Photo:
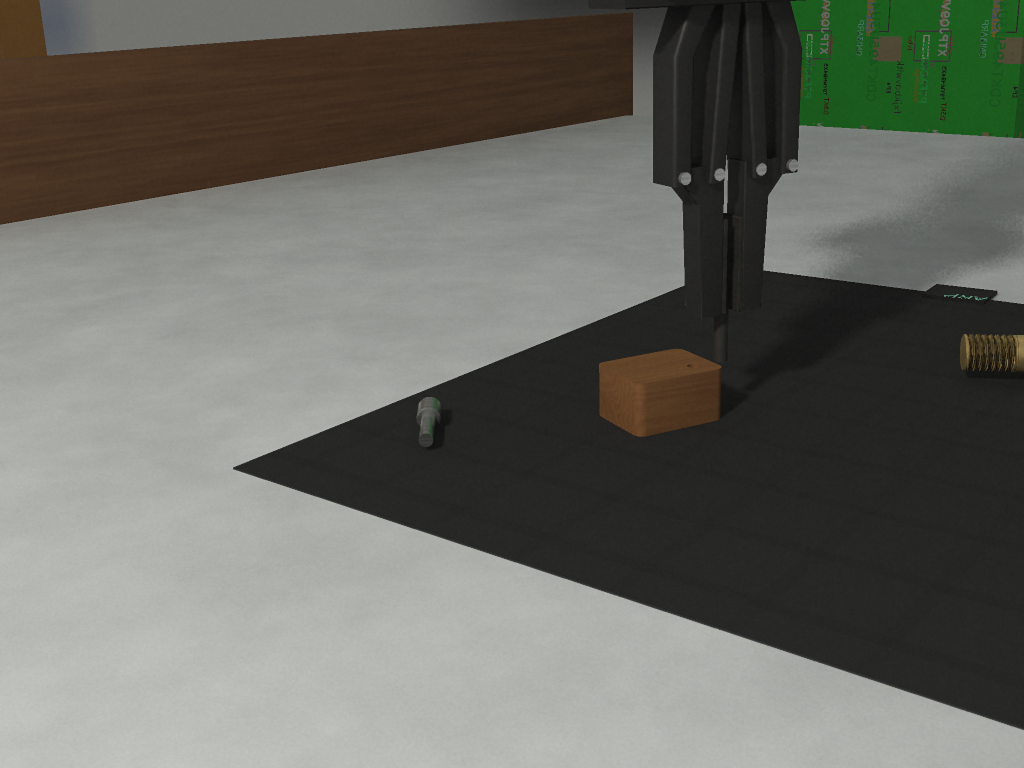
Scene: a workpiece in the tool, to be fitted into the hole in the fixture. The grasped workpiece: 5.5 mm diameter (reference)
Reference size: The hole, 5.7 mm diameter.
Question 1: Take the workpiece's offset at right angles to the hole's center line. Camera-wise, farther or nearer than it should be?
Farther
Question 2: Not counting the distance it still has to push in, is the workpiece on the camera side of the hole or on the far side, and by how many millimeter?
On the far side, 7.5 mm.
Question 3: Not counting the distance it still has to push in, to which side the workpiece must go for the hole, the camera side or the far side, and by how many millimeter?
To the camera side, 7.5 mm.
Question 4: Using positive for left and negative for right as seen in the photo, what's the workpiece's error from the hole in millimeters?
-10.0 mm
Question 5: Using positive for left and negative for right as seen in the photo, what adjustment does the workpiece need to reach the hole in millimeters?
+10.0 mm
